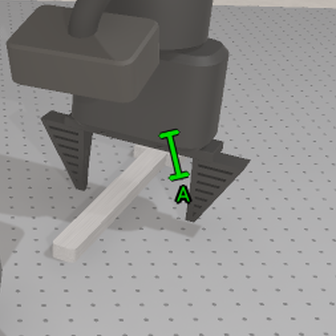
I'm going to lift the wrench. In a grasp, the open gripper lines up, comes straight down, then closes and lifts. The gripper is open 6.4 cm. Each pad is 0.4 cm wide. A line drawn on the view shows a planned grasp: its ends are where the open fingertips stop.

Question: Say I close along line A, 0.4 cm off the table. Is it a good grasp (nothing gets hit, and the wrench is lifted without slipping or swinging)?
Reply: Yes.
